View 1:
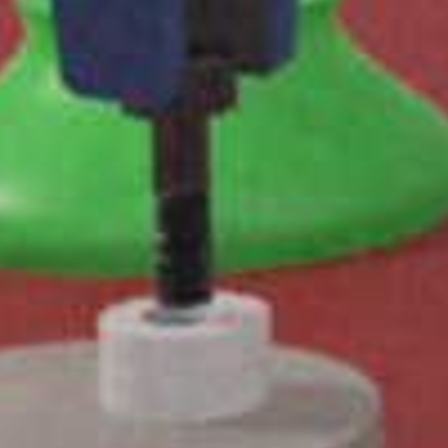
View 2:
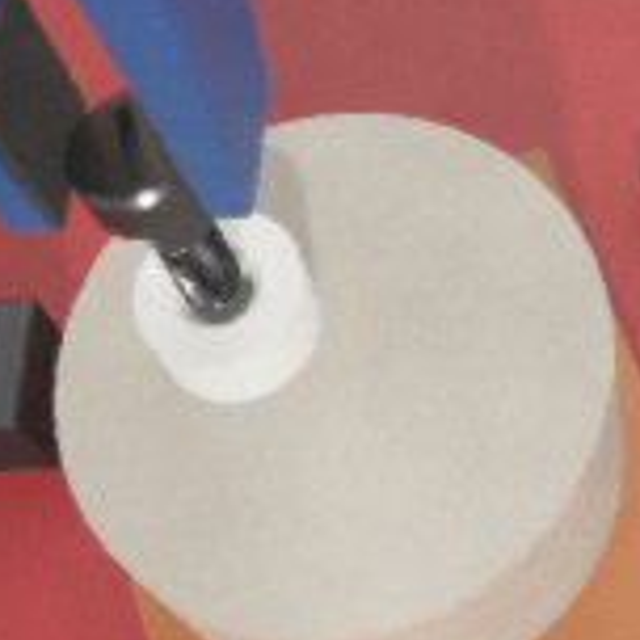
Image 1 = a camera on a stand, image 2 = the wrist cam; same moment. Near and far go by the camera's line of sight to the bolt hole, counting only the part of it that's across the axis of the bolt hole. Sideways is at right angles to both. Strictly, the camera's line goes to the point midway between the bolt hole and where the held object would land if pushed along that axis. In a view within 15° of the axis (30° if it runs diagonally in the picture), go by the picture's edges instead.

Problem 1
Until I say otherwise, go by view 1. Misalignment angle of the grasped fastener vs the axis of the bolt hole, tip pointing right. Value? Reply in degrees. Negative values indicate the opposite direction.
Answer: 0
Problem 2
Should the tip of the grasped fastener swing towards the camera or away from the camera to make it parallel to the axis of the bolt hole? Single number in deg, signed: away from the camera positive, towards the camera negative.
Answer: 0
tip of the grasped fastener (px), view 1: (184, 301)
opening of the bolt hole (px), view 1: (184, 314)
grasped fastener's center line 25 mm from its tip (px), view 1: (179, 108)
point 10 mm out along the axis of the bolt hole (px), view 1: (182, 237)
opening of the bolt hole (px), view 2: (216, 286)
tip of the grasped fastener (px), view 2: (211, 281)
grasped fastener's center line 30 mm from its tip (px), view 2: (137, 154)
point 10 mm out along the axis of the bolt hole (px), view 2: (194, 249)
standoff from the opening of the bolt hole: 2 mm
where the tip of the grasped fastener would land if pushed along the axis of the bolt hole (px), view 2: (215, 287)
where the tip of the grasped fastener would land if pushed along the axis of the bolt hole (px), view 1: (185, 314)
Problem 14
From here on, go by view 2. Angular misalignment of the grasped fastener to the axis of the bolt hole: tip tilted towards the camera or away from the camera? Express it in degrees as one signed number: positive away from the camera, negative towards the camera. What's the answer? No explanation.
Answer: 0
